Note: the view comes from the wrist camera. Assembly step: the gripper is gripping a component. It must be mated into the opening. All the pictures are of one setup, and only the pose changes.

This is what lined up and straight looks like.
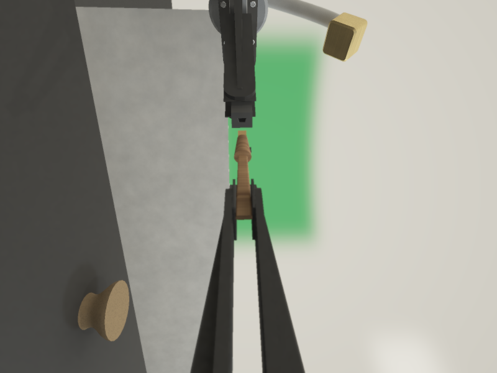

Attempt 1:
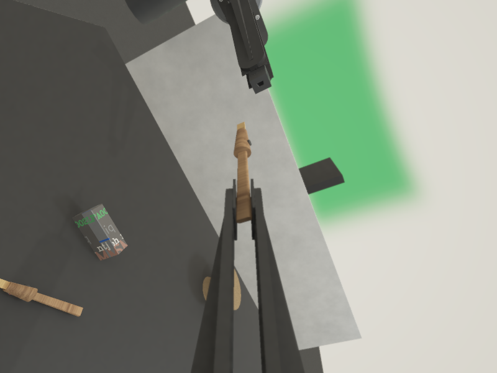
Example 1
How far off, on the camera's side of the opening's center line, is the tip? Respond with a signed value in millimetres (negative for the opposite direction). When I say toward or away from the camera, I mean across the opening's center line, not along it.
2.2
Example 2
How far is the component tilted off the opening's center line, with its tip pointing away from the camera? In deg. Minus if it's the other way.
-4.6
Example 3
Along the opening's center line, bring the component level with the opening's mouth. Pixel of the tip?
(240, 83)
